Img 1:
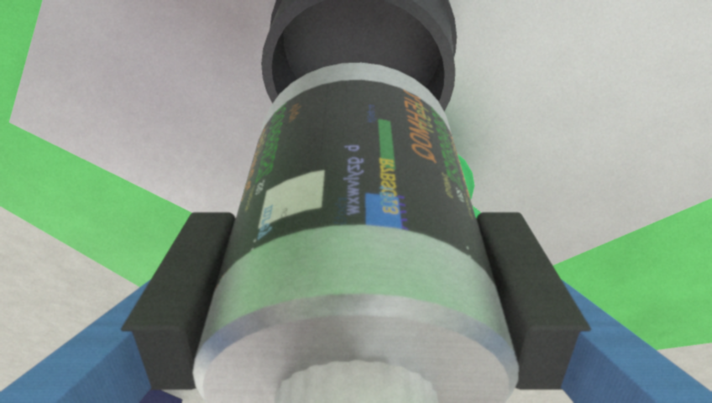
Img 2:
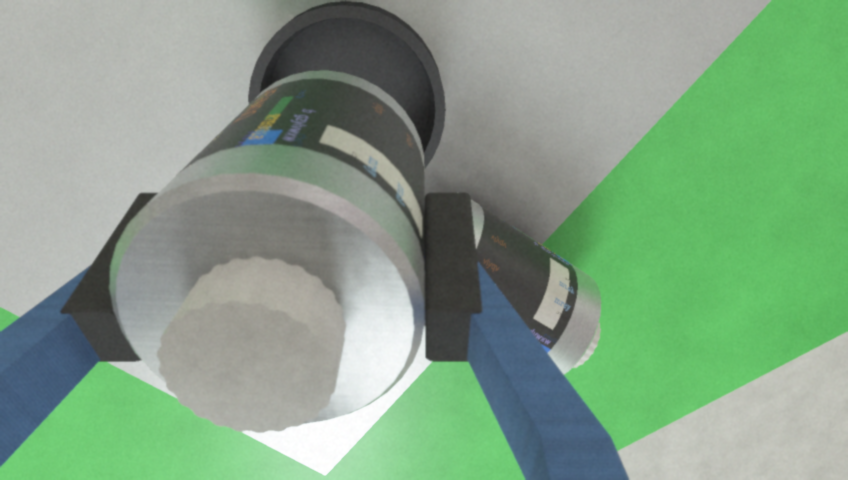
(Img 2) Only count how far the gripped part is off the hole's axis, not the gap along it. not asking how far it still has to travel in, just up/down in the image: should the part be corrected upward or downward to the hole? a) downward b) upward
b

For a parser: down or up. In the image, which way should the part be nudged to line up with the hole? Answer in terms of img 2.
up

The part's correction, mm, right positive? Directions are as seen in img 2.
3 mm

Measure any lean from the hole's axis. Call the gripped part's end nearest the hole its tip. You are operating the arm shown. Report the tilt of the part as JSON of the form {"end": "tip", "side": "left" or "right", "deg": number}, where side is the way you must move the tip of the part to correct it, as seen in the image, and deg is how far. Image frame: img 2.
{"end": "tip", "side": "left", "deg": 5}

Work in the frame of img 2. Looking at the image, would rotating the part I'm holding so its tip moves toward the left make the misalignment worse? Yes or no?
No

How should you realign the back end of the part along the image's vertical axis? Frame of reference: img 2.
Tilt it up

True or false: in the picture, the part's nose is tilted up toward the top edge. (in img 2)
True

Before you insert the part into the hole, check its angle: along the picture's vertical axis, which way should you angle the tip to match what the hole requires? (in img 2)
Down
